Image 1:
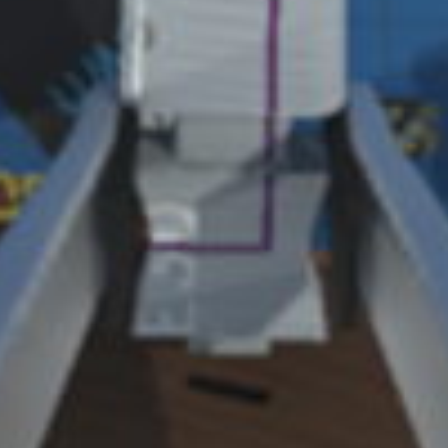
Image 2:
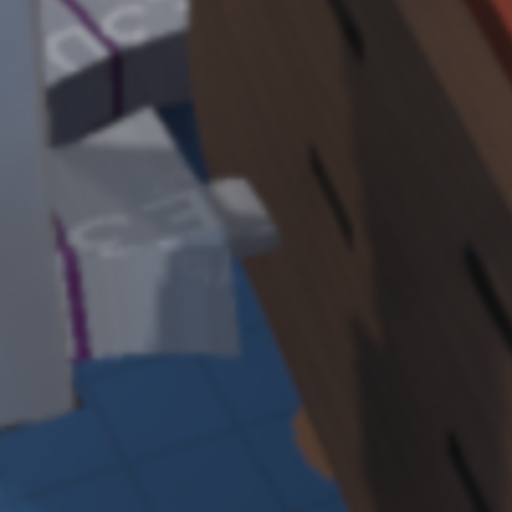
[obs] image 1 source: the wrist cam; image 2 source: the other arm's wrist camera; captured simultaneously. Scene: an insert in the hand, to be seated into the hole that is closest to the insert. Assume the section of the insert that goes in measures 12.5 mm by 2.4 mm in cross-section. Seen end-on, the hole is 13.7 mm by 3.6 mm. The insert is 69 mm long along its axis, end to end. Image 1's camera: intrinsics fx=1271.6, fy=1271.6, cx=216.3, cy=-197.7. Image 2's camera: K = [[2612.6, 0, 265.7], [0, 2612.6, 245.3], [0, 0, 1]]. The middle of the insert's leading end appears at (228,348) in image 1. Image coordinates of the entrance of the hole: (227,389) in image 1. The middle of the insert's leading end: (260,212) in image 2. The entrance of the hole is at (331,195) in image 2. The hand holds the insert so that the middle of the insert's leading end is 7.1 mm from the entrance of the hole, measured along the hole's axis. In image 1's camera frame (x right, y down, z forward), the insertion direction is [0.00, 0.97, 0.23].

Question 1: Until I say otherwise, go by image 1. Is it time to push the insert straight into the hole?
No. Roll the insert 18° clockwise, as seen from its back end. Then guide it straight in.
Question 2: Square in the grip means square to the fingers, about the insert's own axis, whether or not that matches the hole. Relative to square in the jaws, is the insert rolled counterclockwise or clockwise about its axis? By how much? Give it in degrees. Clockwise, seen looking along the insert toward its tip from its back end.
0°
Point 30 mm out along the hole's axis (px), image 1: (228,216)
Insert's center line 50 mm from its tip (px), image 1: (233,48)
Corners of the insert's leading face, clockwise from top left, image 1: (190,342), (266,344), (267,353), (189,352)
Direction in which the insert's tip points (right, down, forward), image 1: [-0.01, 0.97, 0.23]
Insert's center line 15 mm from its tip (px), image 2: (109,243)
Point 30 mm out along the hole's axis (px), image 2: (29,259)
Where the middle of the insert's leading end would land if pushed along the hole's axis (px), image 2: (331,197)
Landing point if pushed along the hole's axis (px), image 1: (228,388)
